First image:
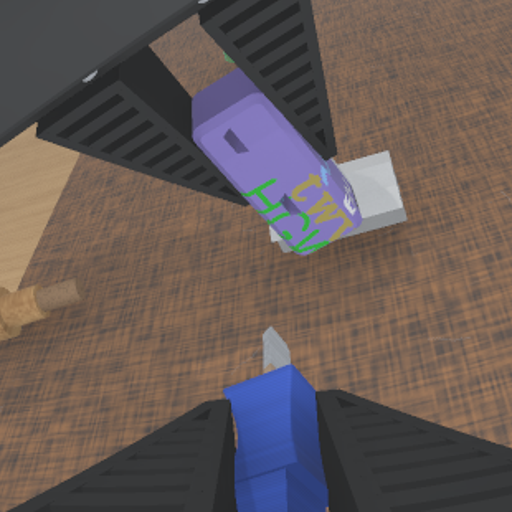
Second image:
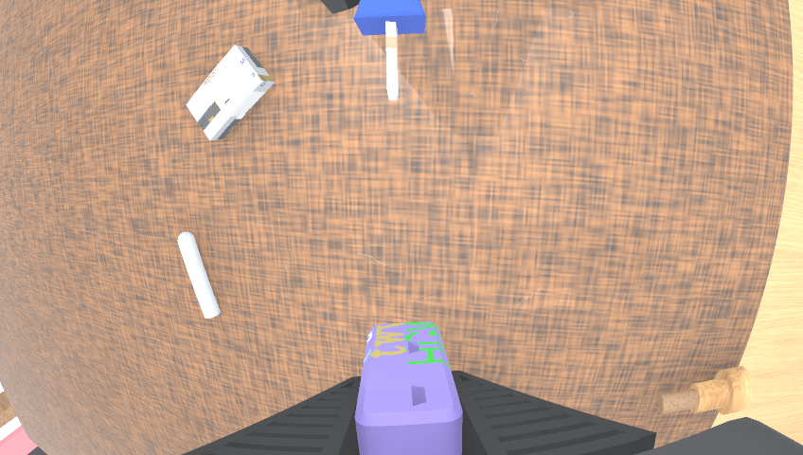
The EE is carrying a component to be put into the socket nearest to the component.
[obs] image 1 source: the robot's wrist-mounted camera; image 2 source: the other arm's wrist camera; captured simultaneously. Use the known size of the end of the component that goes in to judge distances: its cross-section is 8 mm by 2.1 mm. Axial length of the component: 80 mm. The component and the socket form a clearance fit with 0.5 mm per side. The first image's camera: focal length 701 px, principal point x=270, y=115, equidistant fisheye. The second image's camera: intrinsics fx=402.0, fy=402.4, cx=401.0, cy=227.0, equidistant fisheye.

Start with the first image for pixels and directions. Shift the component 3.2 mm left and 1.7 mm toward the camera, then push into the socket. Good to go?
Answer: Not yet. Swing the component's tail end 5° right and 5° away from the camera, pivoting on its tip. Roll it 3° counterclockwise, as seen from its tail end. Then make that move, and push it straight in.
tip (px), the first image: x=275, y=336
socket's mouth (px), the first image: x=235, y=142
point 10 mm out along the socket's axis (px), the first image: x=237, y=165
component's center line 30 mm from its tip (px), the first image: x=280, y=462
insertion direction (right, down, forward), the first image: [-0.11, -0.54, 0.84]
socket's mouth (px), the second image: x=418, y=394
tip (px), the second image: x=393, y=100
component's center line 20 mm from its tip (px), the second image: x=391, y=9
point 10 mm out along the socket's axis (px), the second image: x=416, y=356
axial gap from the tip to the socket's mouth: 65.2 mm
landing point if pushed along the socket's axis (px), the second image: x=409, y=388
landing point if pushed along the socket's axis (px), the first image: x=247, y=146

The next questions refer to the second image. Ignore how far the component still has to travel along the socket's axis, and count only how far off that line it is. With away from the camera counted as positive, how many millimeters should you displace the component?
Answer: -3.0 mm

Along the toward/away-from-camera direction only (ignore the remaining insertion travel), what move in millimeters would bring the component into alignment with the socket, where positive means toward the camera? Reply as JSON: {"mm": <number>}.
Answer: {"mm": 3.0}
